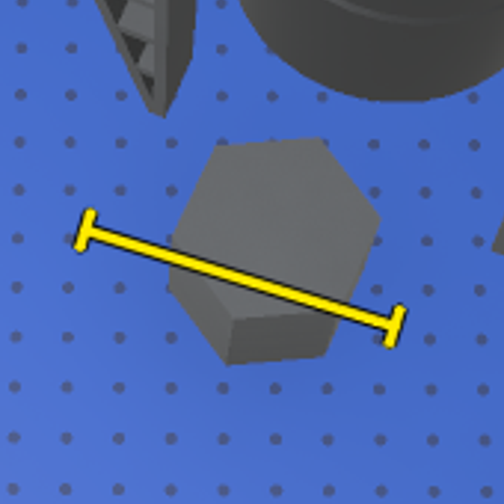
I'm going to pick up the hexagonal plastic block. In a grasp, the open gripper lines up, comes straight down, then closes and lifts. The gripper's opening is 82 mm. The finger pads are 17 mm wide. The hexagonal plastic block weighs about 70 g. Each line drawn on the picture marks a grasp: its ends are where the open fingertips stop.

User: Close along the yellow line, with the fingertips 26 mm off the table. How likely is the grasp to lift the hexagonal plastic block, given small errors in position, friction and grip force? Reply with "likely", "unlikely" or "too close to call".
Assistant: likely
